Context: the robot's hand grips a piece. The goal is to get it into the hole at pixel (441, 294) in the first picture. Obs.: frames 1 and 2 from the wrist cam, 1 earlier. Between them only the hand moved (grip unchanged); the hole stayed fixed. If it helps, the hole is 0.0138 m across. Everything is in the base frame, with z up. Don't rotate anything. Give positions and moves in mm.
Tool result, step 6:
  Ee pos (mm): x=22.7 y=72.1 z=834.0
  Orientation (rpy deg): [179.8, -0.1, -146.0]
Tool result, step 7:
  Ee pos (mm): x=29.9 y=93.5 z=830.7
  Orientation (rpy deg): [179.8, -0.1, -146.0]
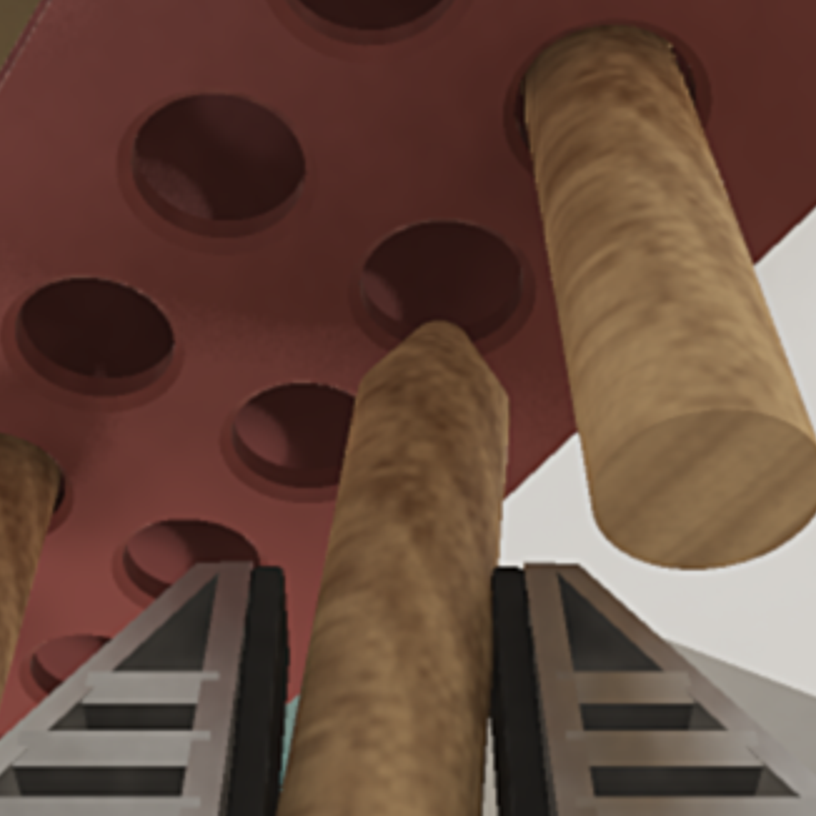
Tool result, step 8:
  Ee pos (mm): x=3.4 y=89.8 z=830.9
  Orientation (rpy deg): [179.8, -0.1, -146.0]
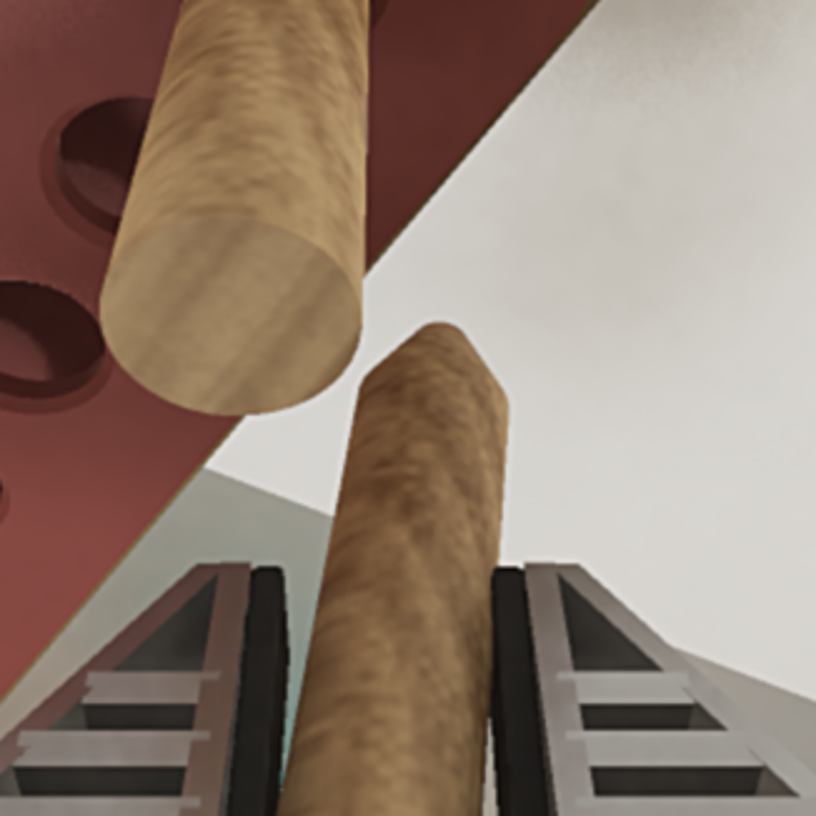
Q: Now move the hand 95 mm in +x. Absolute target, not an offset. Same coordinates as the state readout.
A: x=98.4 y=89.8 z=830.9
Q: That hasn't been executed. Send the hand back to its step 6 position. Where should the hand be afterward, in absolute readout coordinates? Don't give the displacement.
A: x=22.7 y=72.1 z=834.0
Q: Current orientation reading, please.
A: [179.8, -0.1, -146.0]
